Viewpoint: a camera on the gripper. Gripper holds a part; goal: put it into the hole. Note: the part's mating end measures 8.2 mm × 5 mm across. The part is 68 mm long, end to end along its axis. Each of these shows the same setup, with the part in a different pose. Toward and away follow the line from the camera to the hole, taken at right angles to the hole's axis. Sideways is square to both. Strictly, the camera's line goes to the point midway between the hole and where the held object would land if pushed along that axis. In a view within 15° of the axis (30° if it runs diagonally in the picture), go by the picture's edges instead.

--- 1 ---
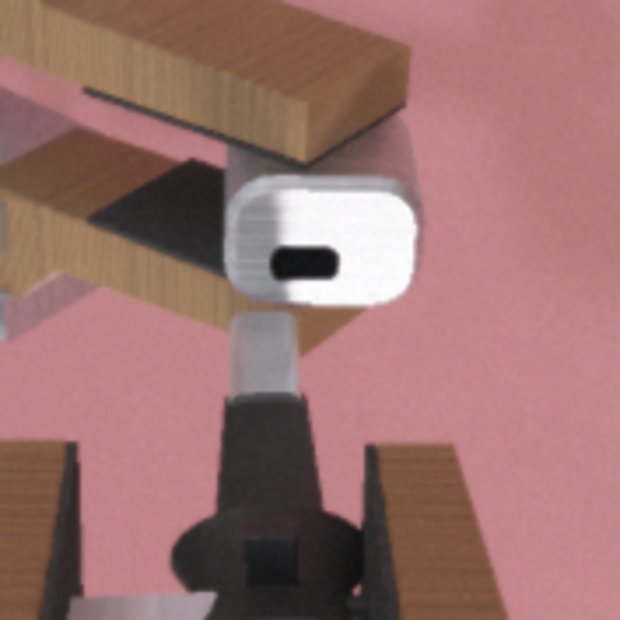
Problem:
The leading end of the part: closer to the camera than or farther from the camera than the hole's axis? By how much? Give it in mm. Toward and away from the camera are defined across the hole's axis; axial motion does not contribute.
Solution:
farther, 8.7 mm
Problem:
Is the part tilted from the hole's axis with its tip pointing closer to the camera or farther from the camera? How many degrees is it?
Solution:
farther, 6°
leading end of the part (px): [263, 329]
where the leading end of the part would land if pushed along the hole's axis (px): [262, 327]

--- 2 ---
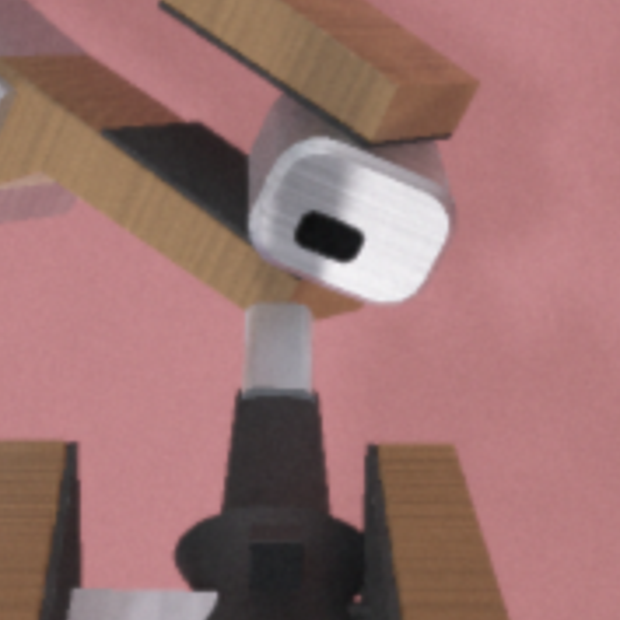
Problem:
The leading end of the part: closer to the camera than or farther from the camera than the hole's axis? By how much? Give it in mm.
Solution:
farther, 10.2 mm
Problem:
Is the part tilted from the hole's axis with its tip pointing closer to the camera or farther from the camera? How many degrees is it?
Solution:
closer, 1°
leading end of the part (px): [278, 320]
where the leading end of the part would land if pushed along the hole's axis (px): [278, 318]

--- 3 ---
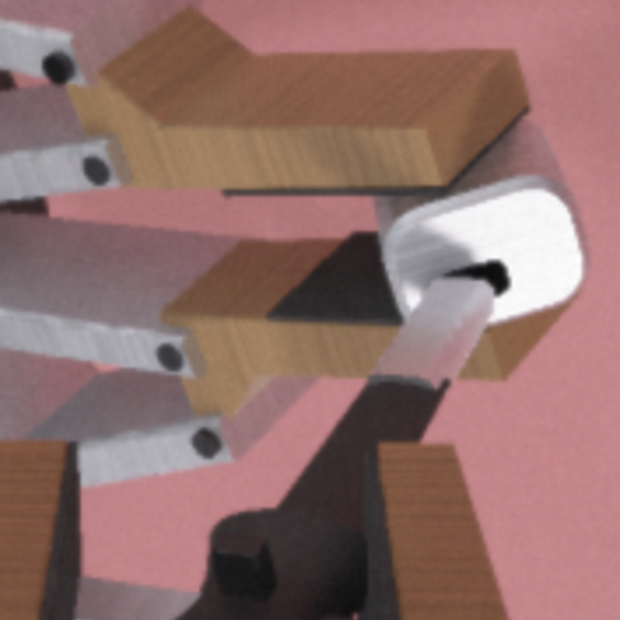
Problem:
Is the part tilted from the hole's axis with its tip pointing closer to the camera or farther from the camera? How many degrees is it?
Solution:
closer, 1°
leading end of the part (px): [463, 295]
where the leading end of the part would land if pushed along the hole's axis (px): [460, 286]

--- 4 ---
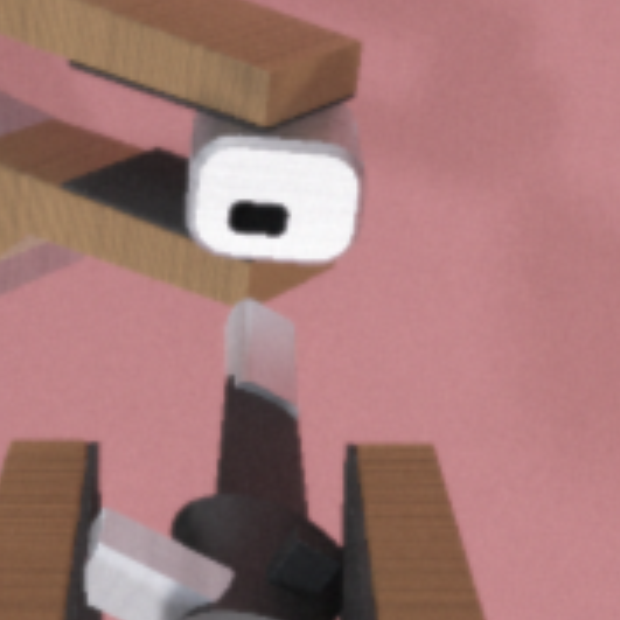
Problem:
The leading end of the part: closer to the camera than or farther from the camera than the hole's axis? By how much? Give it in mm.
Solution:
farther, 2.8 mm
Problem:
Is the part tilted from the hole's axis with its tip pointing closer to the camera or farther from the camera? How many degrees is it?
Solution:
closer, 1°
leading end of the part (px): [260, 324]
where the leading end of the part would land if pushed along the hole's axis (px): [258, 237]

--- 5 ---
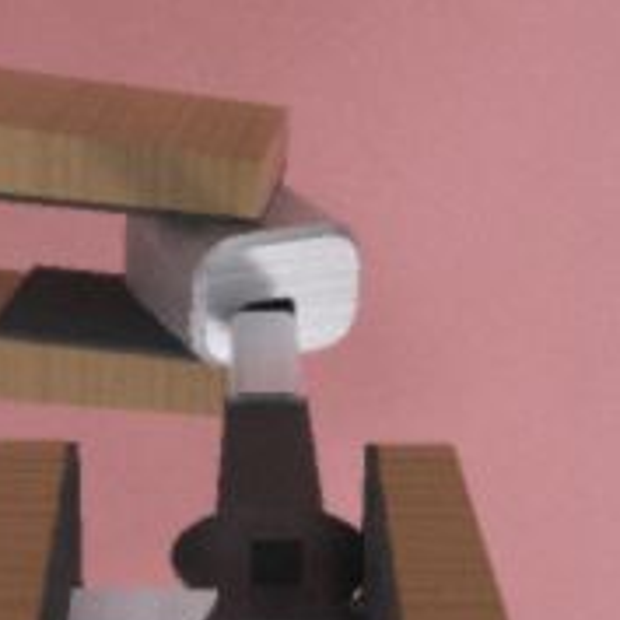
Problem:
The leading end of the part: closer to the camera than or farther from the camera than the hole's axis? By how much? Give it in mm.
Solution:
closer, 1.3 mm
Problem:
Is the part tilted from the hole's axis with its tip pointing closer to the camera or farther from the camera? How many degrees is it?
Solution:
farther, 19°
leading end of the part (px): [263, 329]
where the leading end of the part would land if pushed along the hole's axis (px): [253, 320]

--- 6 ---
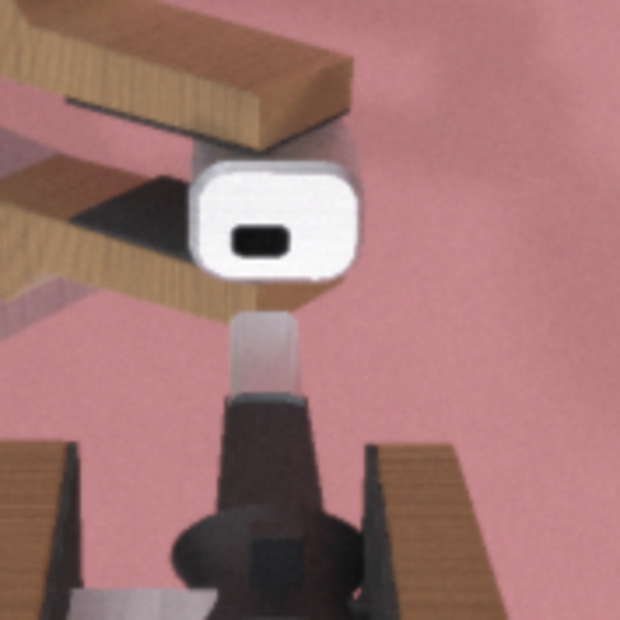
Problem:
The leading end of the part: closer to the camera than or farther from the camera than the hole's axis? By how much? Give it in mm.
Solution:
0.0 mm
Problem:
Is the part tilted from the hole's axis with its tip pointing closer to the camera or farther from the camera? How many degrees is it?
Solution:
0°
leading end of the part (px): [263, 329]
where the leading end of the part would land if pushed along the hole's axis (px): [260, 241]

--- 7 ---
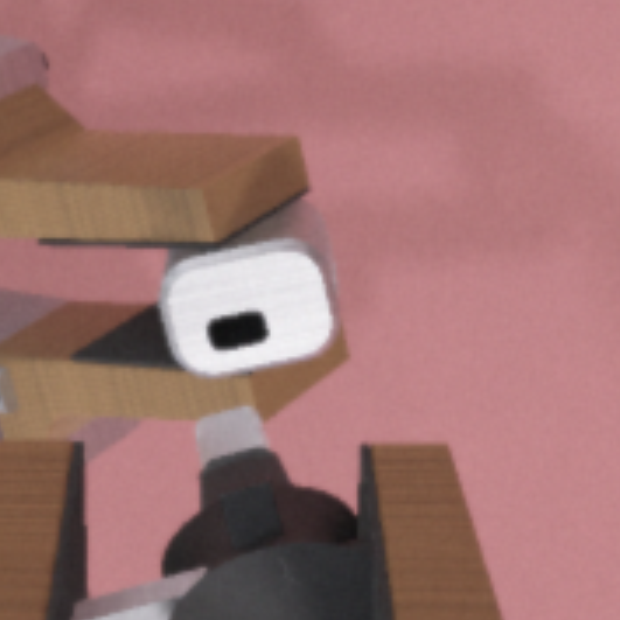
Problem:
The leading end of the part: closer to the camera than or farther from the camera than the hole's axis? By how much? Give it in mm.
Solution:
farther, 3.9 mm
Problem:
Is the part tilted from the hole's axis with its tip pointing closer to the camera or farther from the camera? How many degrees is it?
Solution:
farther, 11°
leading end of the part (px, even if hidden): [228, 429]
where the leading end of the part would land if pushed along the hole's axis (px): [233, 357]

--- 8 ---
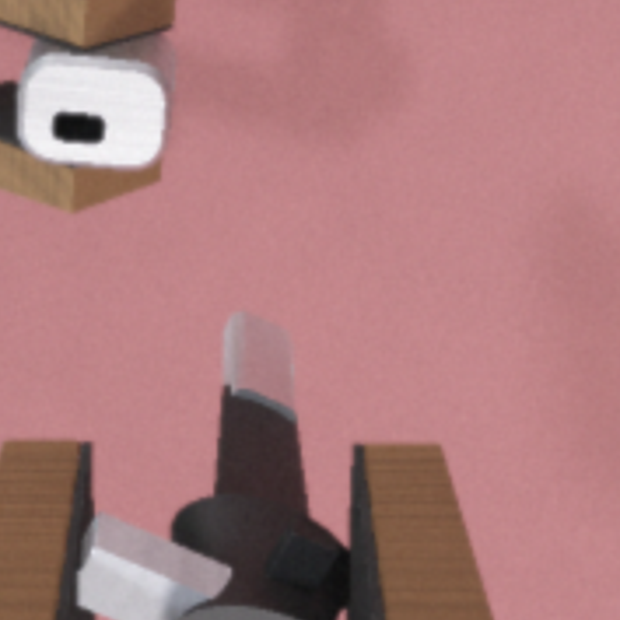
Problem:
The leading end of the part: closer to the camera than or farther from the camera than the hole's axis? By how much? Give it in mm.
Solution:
farther, 1.3 mm
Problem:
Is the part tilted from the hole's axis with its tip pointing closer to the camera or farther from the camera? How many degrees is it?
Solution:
0°
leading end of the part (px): [257, 335]
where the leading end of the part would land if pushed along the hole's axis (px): [250, 153]
